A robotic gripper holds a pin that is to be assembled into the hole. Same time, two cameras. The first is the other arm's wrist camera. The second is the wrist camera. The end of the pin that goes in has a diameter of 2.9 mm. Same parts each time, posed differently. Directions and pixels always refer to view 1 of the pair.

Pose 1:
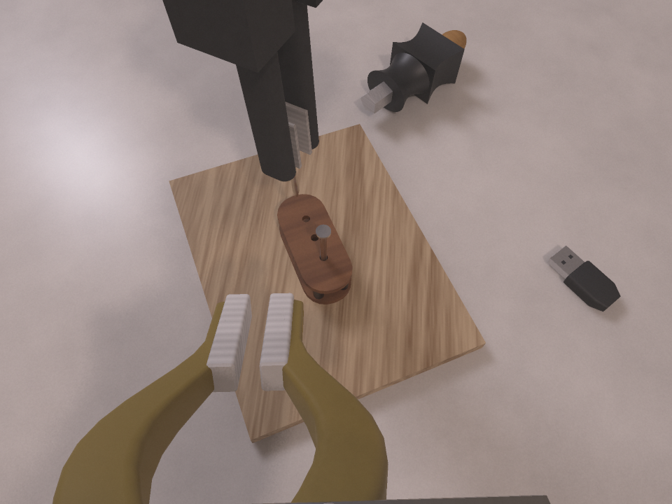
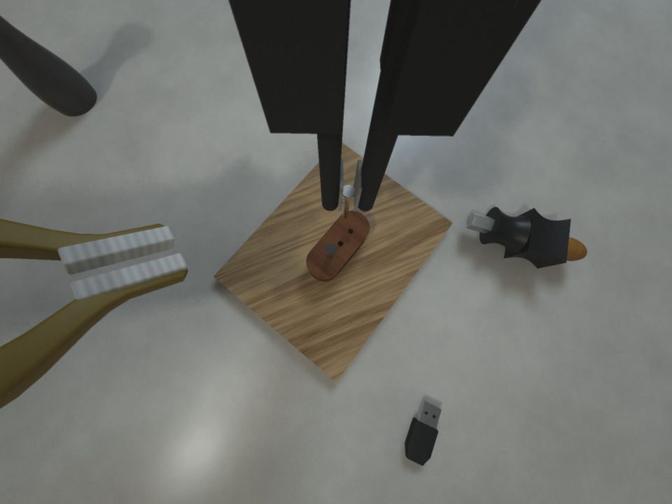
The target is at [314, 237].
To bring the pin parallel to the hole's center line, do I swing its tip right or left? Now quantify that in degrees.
left, 3 degrees
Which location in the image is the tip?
[297, 196]
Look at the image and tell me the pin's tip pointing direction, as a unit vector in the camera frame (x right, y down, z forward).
[0.03, 0.50, 0.86]
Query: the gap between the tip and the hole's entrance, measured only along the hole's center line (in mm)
24.1 mm

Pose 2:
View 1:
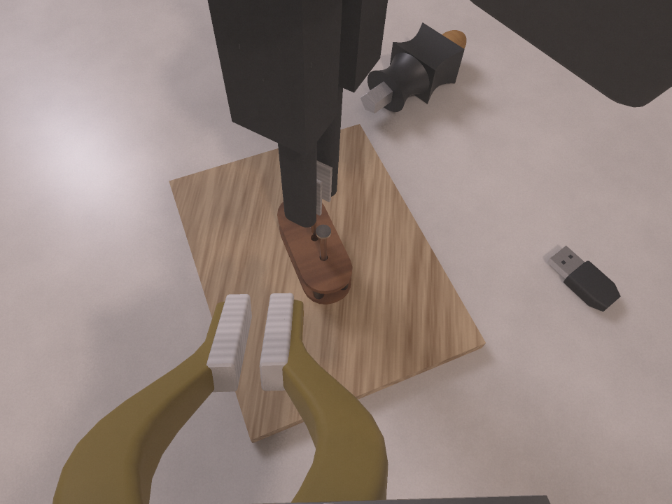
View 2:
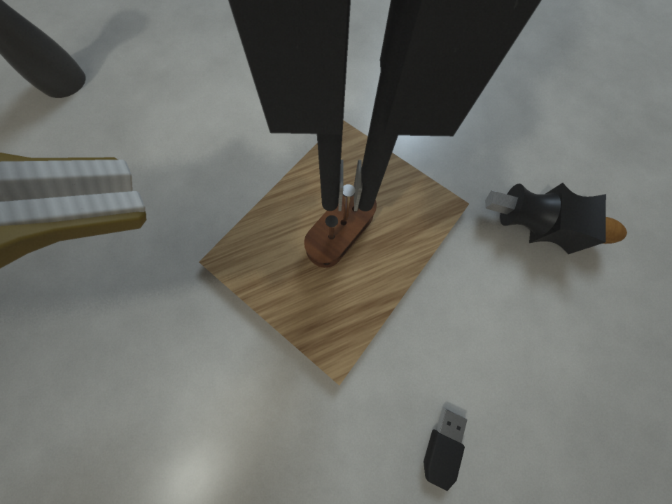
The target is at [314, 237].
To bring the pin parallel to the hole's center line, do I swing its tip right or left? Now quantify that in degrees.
left, 2 degrees
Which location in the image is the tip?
[314, 235]
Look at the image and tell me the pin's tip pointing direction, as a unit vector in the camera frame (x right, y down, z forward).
[0.02, 0.50, 0.86]
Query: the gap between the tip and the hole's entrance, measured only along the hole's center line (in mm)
0.2 mm
